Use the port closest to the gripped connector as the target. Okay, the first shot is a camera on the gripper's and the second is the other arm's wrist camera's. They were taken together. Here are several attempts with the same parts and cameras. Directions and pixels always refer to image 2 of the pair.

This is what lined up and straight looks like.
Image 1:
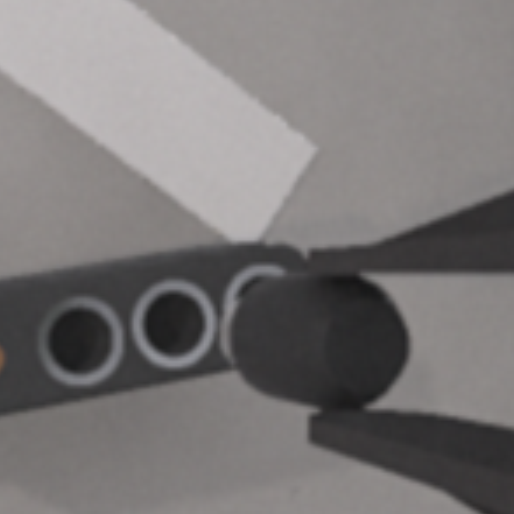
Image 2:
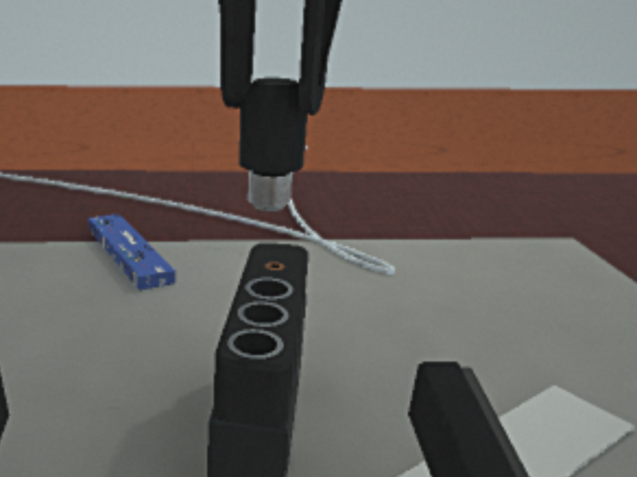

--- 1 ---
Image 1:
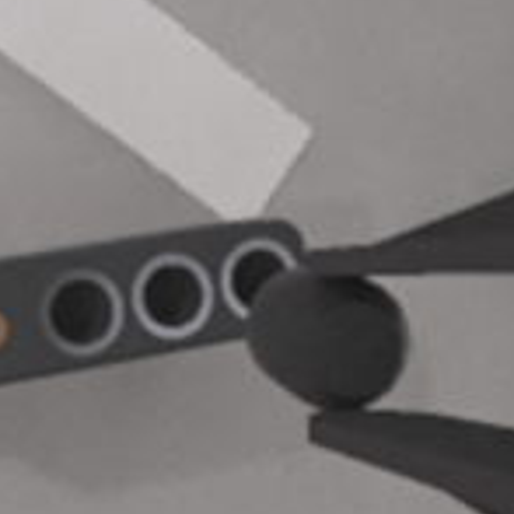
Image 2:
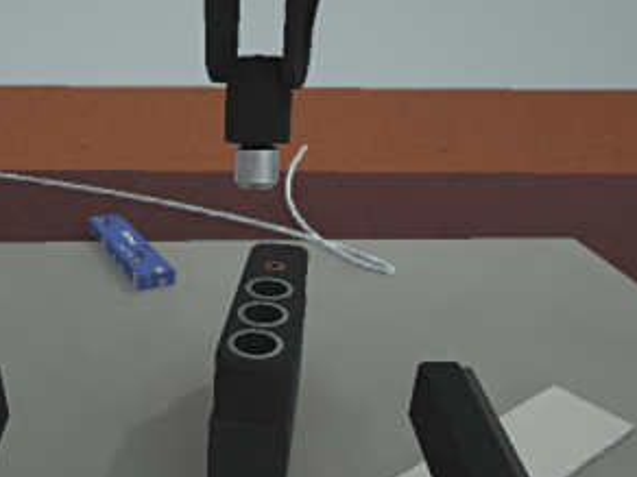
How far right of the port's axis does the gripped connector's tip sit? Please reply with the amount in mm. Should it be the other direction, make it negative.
-4.4

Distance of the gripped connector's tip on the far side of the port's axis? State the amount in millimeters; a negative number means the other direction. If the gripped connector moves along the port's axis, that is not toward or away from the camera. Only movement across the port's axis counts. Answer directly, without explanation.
-3.2
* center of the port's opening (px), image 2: (262, 313)
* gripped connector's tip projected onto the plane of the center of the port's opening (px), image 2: (250, 317)

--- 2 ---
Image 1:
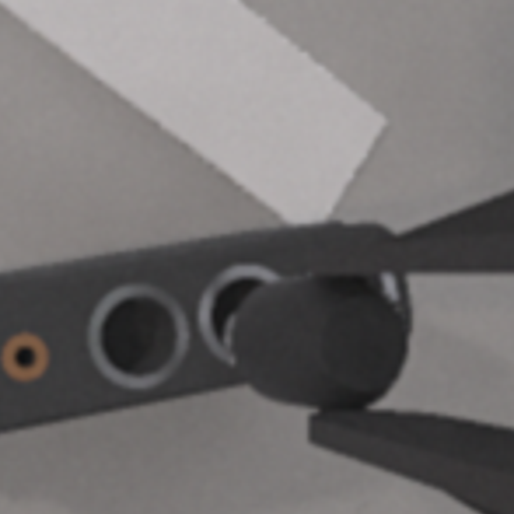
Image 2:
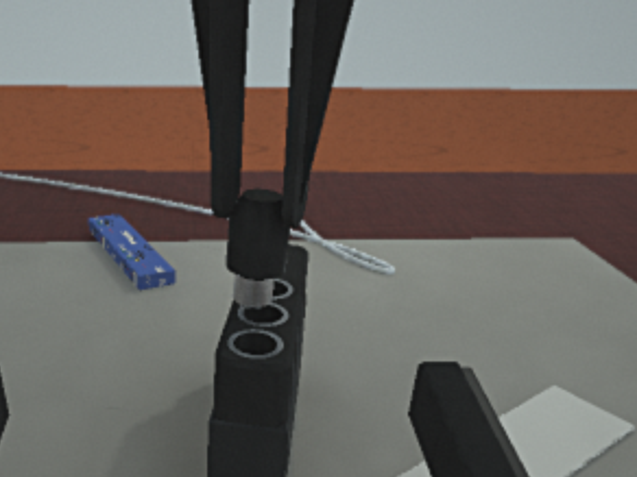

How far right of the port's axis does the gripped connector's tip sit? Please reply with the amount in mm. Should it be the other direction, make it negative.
-4.0

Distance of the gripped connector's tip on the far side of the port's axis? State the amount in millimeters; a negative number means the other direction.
0.7
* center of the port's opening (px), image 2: (262, 313)
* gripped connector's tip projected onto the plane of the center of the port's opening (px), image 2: (251, 312)

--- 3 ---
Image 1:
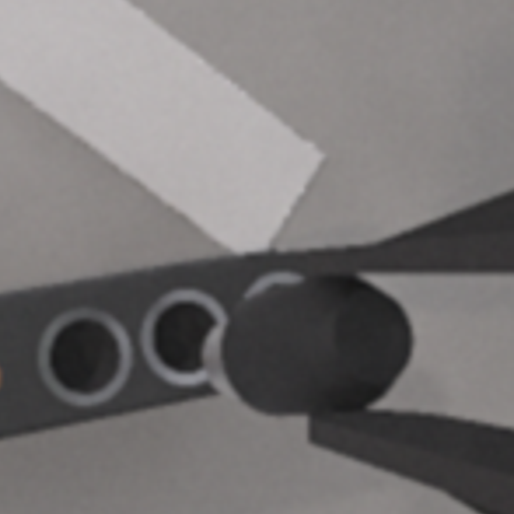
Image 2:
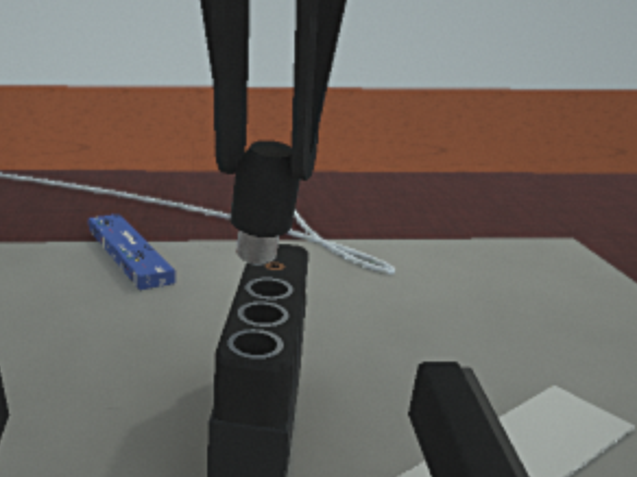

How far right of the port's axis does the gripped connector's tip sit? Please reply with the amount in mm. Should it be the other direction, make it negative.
-3.6

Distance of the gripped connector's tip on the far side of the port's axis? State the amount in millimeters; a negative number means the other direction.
0.8
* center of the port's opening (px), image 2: (262, 313)
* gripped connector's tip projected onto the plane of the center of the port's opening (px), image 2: (252, 312)

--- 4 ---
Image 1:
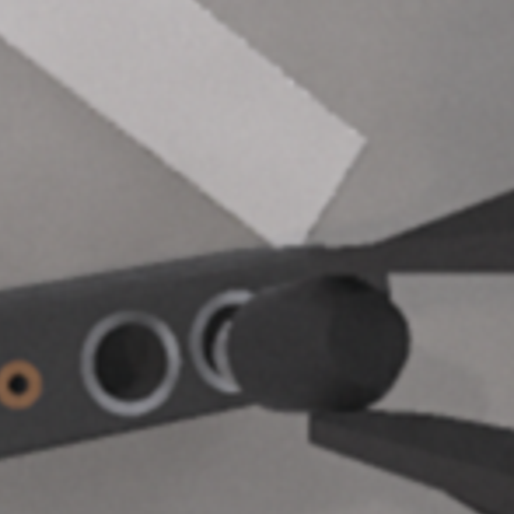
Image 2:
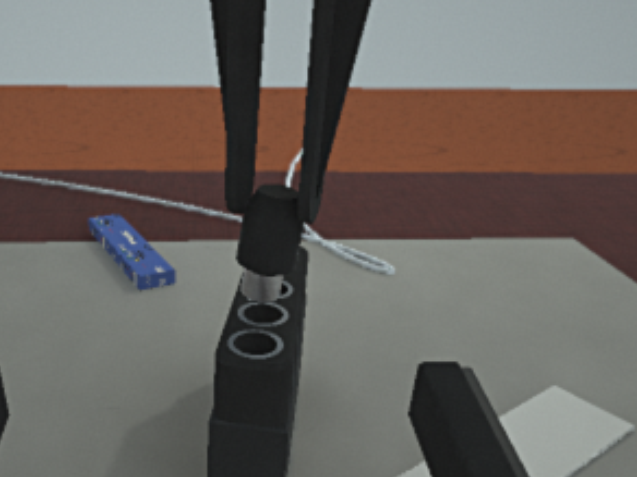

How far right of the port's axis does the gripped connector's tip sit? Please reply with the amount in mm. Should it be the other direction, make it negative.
-1.6

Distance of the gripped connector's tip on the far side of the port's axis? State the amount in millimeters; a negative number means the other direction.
1.4
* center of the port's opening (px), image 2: (262, 313)
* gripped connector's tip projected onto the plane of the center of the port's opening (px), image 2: (258, 311)
